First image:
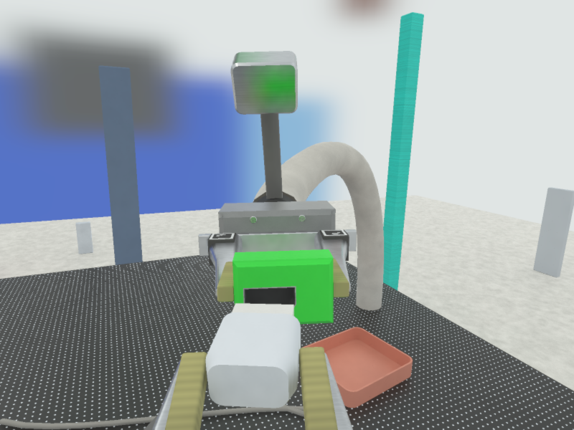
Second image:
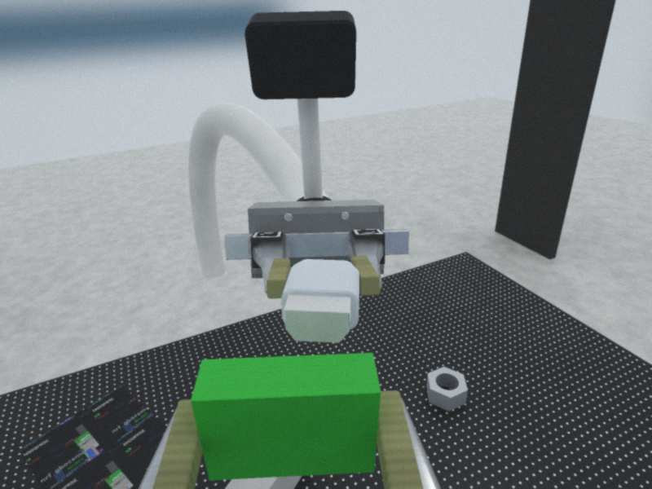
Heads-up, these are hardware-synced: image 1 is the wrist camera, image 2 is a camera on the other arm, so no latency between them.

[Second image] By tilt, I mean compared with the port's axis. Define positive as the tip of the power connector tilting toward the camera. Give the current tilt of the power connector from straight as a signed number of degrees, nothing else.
5
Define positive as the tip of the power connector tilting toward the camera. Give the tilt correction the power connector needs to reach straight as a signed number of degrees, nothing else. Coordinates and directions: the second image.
-5
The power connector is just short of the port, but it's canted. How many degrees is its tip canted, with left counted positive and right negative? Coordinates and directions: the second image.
+8°
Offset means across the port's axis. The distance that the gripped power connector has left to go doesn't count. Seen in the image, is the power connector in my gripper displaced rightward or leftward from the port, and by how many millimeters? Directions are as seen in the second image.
Rightward, 2 mm
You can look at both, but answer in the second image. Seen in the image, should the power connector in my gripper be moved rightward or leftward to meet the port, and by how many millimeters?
Leftward, 2 mm
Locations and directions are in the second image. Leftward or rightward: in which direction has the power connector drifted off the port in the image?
Rightward
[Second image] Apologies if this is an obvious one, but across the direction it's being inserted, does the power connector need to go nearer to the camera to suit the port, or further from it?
further
